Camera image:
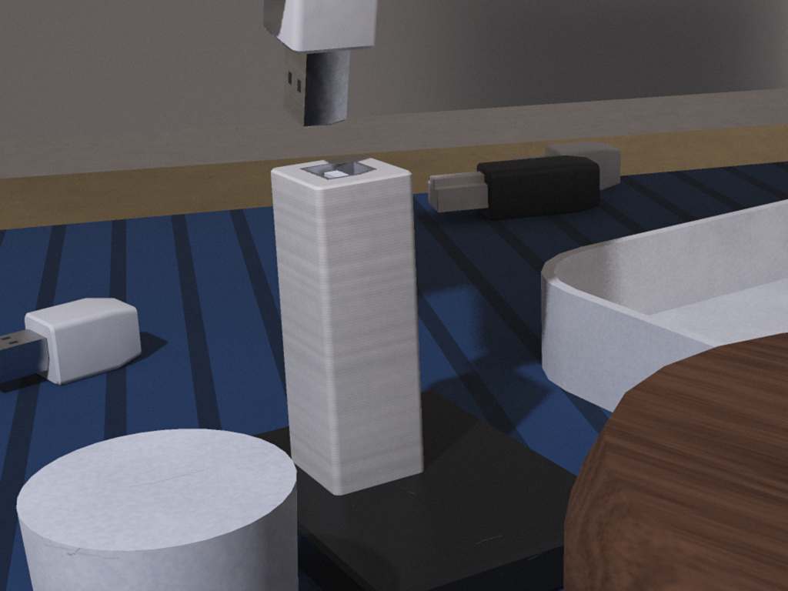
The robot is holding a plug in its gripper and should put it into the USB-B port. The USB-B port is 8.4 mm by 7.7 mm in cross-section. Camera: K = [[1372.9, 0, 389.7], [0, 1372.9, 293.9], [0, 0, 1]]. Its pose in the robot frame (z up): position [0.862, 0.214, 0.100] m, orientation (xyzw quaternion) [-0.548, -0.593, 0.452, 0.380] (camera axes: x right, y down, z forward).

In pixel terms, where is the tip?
(316, 116)
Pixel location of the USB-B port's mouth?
(340, 169)
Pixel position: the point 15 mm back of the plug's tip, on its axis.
(320, 17)
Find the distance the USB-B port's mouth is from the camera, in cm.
20.6 cm
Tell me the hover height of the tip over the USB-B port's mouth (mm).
7.9 mm
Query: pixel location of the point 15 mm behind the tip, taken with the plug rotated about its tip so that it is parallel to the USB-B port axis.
(309, 14)
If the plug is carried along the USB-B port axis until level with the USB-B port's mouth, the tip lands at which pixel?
(319, 168)
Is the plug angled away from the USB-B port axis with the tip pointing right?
no
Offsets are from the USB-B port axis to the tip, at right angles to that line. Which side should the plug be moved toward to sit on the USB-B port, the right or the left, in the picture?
right
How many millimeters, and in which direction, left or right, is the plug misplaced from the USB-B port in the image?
3.1 mm, left
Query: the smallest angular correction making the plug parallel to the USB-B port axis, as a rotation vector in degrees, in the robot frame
[8, -10, 0]
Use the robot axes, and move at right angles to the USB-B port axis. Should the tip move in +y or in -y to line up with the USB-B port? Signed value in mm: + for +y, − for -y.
3.4
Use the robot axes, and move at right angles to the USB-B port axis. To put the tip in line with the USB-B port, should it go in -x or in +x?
+x
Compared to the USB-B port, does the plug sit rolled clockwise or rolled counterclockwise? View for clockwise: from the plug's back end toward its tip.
clockwise
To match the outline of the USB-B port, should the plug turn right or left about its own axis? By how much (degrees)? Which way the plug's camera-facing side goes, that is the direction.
right, 4°
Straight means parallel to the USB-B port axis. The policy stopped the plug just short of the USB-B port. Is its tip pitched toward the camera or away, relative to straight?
Its tip is pitched away from the camera.
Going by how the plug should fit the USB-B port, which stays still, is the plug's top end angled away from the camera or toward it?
The top end is angled 11 degrees toward the camera.
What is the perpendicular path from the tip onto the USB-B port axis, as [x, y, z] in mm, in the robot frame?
[1.3, 3.4, 0.0]
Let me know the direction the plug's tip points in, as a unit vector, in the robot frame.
[-0.16, -0.13, -0.98]
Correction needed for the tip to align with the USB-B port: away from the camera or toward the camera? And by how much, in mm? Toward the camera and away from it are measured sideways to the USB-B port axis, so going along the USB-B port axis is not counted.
toward, 1.9 mm
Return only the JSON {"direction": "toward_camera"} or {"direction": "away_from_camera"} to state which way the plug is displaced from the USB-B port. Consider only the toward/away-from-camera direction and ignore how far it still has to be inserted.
{"direction": "away_from_camera"}
